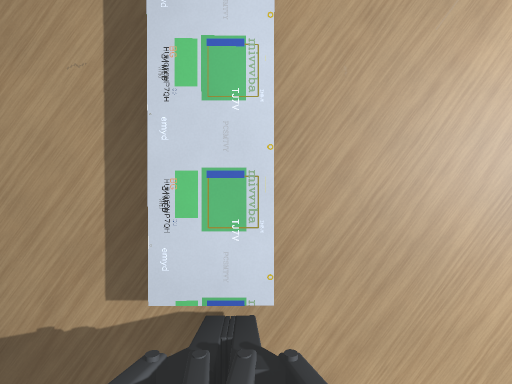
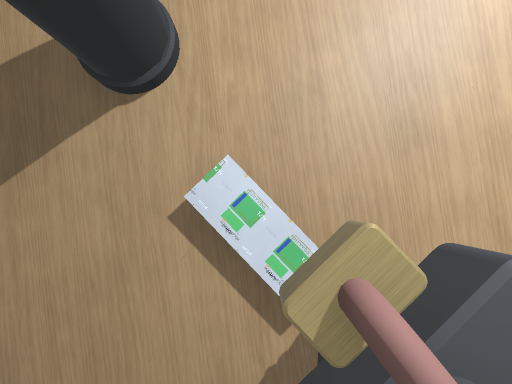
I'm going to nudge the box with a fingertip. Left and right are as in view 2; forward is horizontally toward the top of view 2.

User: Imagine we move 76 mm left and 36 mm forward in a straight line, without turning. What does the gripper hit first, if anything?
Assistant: The box
